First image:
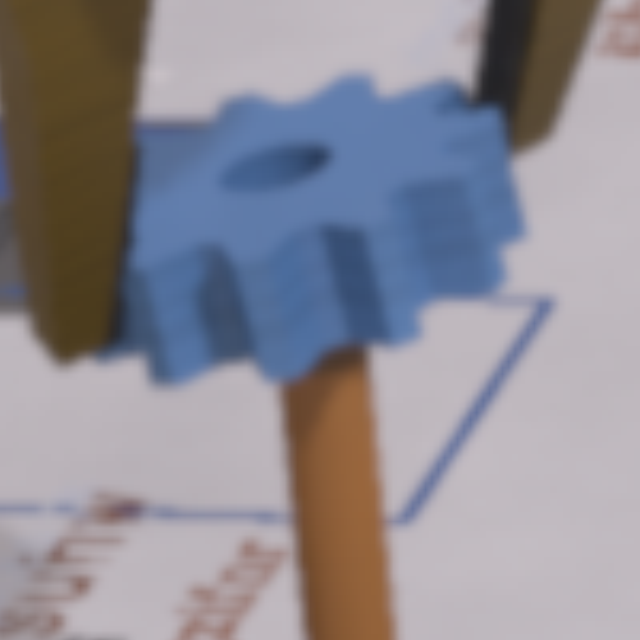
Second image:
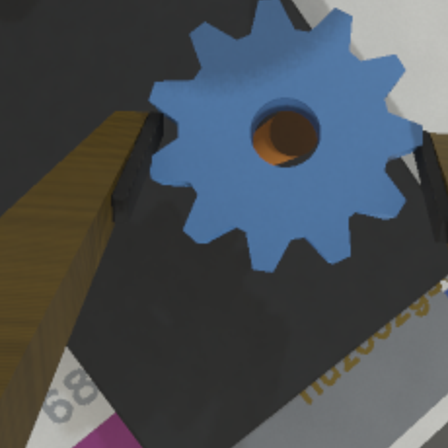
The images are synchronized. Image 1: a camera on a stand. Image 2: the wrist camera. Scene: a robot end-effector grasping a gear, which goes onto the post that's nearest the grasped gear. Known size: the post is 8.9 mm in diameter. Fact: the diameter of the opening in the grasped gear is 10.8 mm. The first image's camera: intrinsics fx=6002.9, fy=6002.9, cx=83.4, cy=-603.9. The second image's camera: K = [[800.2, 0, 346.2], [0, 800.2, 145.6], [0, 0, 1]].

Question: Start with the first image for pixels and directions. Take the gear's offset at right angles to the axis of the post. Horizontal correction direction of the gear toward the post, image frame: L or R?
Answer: R
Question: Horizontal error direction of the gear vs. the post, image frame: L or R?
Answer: L
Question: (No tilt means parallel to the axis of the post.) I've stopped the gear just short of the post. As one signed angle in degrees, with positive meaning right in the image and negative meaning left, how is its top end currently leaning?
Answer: -8°
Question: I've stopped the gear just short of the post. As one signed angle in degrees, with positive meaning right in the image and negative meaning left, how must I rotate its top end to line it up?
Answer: 8°
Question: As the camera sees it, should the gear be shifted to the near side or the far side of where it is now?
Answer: the far side
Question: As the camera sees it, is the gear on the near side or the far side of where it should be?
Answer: the near side
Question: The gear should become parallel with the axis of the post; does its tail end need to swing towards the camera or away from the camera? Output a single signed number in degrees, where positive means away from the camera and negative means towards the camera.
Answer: 2
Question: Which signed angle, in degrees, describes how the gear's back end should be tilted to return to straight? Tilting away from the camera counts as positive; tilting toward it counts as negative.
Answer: +2°
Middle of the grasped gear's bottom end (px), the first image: [305, 284]
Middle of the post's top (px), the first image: [322, 356]
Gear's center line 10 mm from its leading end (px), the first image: [279, 185]
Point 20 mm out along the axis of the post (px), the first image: [303, 152]
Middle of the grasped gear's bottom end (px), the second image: [285, 142]
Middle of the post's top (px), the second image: [294, 132]
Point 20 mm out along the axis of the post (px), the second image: [314, 121]
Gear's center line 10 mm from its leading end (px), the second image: [285, 134]
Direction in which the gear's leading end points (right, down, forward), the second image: [-0.08, 0.12, 0.99]
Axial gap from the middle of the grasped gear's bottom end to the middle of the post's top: 9 mm
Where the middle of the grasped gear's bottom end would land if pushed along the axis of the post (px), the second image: [278, 145]
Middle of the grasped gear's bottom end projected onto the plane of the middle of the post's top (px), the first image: [313, 371]
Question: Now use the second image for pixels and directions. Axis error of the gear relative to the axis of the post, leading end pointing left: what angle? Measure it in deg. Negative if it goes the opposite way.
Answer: -8
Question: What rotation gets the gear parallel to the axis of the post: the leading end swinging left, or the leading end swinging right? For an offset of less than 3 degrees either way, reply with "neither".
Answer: Left
